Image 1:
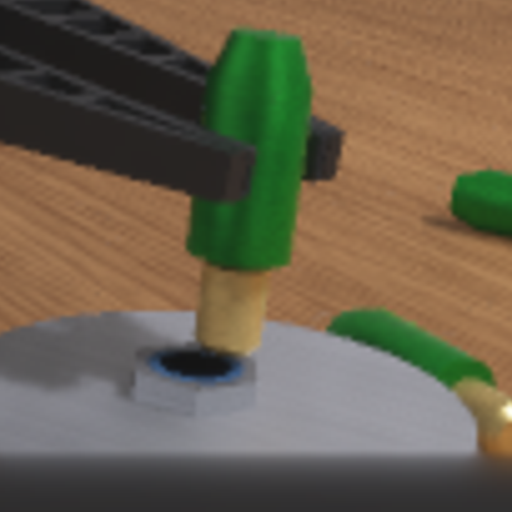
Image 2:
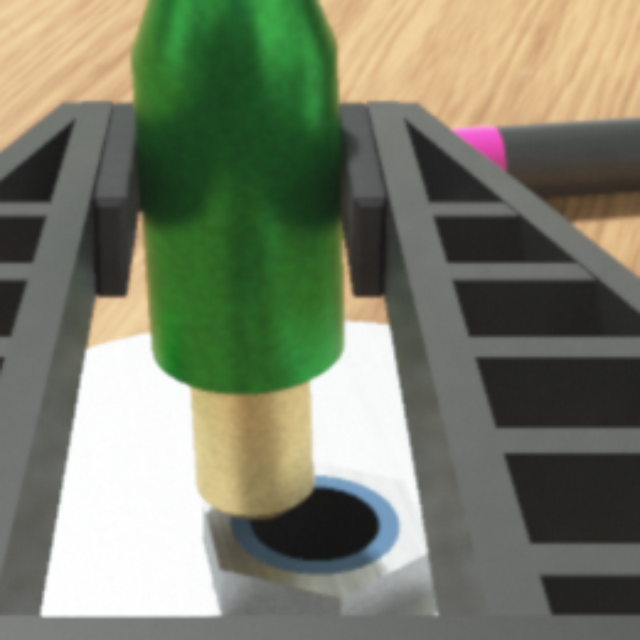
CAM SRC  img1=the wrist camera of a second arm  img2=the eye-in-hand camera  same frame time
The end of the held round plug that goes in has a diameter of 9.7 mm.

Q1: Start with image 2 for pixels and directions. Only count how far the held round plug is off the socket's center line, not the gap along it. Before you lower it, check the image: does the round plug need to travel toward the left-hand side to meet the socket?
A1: No

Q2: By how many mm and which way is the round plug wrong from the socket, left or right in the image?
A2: 4.8 mm left

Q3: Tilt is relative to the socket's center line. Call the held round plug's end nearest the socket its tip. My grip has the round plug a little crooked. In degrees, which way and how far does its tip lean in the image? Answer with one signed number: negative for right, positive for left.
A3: -2.9°

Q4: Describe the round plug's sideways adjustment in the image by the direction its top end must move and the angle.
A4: Right, 2.9°

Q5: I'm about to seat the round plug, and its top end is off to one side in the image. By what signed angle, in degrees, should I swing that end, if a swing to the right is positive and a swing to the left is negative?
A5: 2.9°

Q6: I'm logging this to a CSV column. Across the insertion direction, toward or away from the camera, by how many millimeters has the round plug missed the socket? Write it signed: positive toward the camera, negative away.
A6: -1.3

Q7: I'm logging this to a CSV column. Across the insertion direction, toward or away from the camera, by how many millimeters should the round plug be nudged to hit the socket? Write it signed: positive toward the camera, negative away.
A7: 1.3

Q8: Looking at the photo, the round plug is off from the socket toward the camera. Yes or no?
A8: No
